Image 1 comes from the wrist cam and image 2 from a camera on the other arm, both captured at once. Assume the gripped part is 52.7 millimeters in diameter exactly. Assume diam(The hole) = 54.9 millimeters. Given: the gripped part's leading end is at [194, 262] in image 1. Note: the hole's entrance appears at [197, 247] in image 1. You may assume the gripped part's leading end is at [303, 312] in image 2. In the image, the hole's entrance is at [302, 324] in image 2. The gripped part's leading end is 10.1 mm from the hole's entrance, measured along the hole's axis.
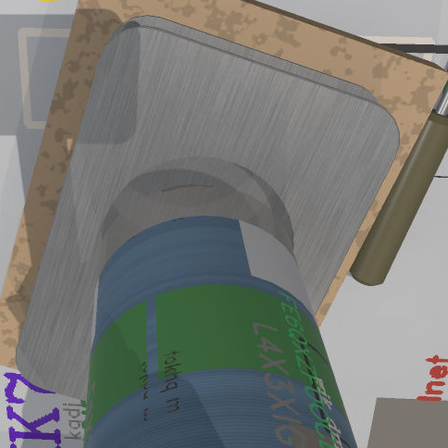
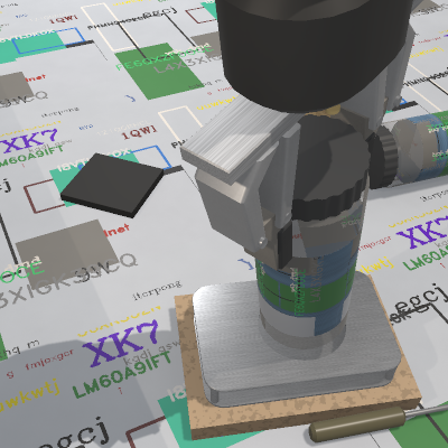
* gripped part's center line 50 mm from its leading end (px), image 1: [211, 406]
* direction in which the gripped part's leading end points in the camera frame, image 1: [-0.02, -0.56, 0.83]
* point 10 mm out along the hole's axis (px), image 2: [303, 314]
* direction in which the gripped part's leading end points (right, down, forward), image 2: [0.08, 0.48, 0.88]
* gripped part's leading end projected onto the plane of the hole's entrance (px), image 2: [301, 323]
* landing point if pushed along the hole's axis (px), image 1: [194, 246]

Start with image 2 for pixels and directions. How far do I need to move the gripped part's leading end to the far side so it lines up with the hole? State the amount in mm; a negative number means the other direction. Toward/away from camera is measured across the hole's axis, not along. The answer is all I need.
-0.8

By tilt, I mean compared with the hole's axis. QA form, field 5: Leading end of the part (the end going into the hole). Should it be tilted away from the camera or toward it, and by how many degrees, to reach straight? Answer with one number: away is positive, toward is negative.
-8.8°

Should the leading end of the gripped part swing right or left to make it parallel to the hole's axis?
left

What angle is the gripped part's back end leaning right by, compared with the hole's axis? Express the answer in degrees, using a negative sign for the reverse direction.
-4.1

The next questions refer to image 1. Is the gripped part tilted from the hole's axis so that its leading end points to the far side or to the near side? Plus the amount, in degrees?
near side, 8.9°
